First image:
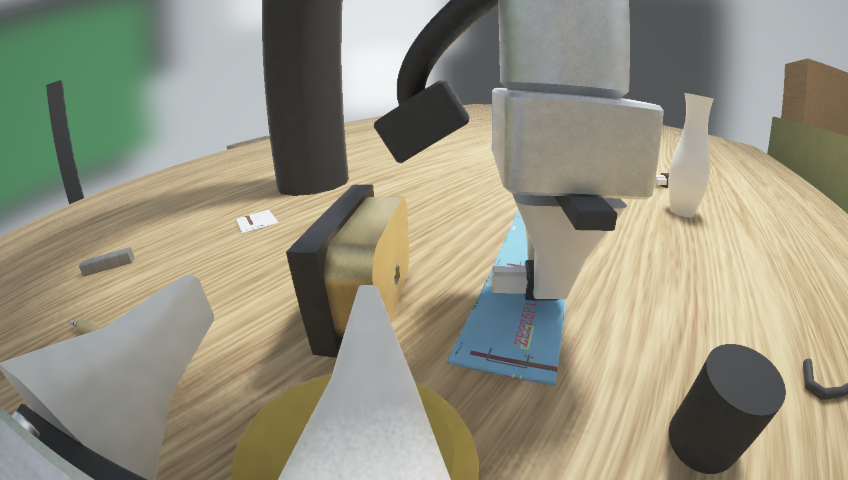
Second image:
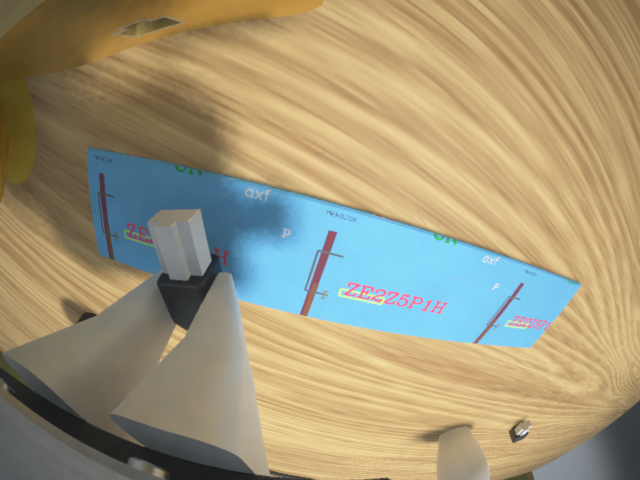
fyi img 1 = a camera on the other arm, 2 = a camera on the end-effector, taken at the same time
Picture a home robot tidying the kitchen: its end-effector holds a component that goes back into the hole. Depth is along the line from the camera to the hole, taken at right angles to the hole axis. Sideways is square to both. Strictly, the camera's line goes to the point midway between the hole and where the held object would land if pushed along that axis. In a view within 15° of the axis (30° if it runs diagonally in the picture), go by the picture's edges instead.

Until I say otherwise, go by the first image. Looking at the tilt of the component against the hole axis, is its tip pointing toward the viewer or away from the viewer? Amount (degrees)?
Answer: 0°
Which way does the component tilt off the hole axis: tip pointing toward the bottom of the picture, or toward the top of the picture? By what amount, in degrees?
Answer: 0°
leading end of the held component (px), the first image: [492, 279]
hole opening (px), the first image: [397, 276]
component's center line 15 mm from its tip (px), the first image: [525, 280]
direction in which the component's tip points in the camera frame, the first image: [-0.99, -0.02, 0.13]
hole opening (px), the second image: [149, 27]
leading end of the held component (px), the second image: [173, 215]
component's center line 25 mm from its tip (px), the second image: [196, 296]
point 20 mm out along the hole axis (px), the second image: [155, 117]
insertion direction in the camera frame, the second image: [0.00, -0.86, -0.51]
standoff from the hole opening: 42.7 mm
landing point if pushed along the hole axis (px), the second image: [149, 27]
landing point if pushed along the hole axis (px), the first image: [397, 276]
